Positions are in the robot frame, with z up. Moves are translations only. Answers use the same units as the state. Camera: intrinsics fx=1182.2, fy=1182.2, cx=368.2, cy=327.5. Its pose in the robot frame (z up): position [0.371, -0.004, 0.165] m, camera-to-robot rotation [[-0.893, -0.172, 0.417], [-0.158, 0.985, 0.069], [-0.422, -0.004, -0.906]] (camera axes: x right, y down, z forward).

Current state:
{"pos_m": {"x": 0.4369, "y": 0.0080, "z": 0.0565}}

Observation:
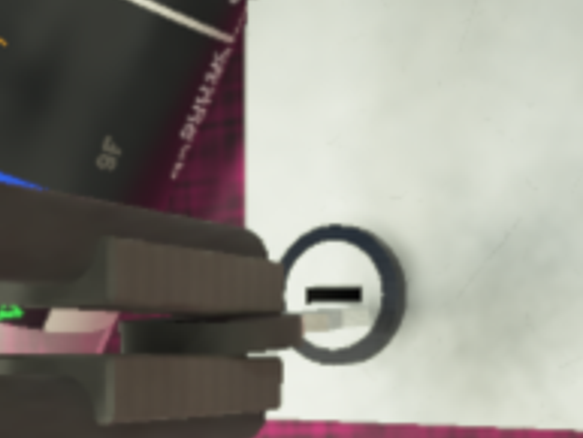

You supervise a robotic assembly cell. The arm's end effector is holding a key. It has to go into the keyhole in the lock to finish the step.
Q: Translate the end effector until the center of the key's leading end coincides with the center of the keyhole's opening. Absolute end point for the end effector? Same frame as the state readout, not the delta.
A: {"x": 0.4417, "y": 0.0060, "z": 0.0553}
